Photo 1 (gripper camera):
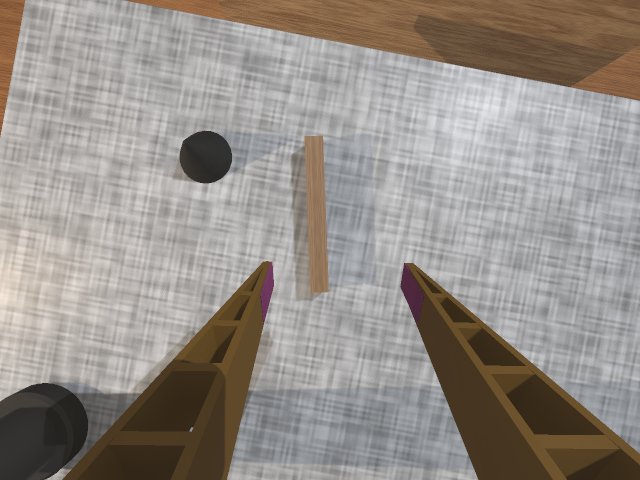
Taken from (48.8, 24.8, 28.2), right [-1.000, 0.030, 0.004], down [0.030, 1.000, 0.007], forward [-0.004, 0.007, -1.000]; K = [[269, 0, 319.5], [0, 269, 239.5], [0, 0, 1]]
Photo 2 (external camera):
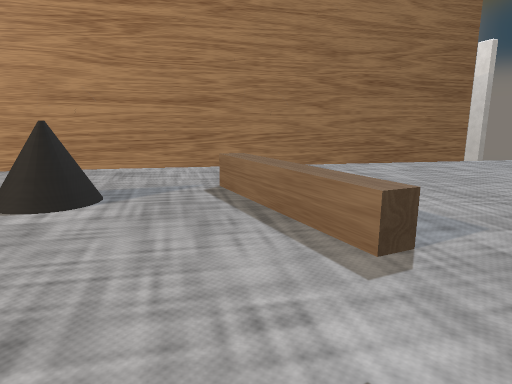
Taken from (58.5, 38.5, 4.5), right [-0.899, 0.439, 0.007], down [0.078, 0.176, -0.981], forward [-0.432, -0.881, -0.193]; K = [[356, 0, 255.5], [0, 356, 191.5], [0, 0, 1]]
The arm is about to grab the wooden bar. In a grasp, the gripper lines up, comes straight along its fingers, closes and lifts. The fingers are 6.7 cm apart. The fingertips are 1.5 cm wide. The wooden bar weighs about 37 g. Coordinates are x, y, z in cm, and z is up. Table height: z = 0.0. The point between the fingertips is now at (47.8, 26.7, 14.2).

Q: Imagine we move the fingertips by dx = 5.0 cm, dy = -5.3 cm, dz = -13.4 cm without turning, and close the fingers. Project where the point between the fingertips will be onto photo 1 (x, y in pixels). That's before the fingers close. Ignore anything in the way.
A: (277, 205)

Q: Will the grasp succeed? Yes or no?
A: No

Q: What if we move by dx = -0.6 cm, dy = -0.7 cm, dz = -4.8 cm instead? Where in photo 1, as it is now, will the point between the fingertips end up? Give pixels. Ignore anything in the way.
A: (341, 255)

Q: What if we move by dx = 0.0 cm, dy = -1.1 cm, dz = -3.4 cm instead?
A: (333, 250)

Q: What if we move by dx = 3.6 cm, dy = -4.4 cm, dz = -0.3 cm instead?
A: (267, 193)

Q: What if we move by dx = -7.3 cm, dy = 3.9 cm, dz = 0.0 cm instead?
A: (478, 344)

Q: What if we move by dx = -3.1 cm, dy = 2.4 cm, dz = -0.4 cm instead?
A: (396, 316)

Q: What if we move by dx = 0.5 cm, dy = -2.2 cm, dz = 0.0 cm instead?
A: (327, 232)

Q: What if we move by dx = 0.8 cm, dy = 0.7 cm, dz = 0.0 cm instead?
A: (322, 287)

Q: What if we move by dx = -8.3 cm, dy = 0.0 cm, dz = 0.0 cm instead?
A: (496, 269)
